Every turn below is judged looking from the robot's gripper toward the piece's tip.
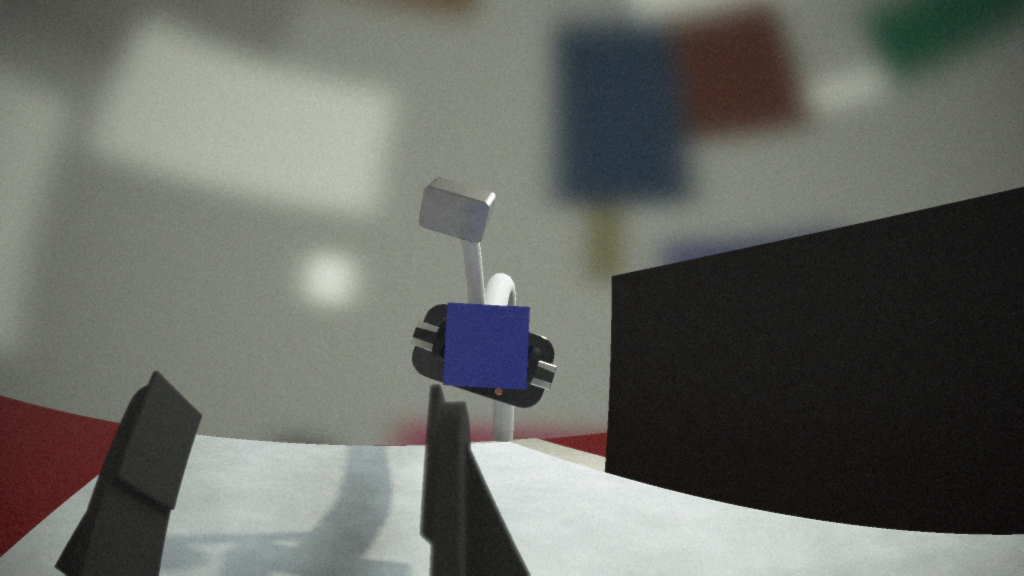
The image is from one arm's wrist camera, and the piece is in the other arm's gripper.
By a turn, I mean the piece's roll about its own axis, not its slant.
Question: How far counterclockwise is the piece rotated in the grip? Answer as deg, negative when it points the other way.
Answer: -15
